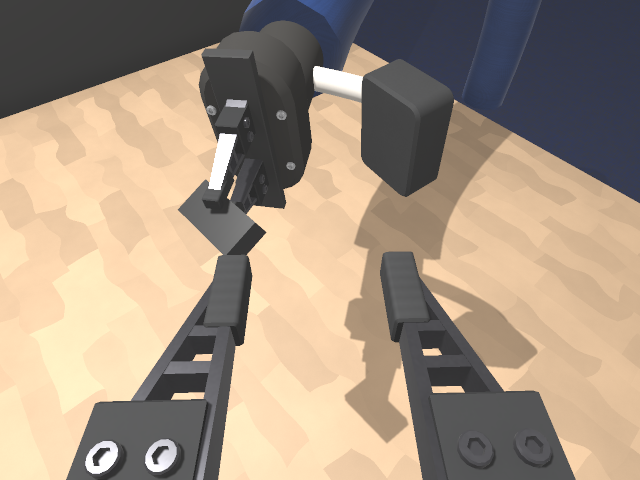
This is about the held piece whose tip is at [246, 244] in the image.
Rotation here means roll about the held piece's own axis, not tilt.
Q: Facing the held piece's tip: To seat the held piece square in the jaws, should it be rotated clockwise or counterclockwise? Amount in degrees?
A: Clockwise, 19°
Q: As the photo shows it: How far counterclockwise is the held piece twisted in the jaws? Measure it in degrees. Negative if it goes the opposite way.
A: 19
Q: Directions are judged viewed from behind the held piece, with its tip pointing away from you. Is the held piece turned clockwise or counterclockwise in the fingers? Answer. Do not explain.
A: Clockwise
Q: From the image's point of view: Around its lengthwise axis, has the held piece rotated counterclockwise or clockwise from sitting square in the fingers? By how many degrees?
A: Counterclockwise, 19°
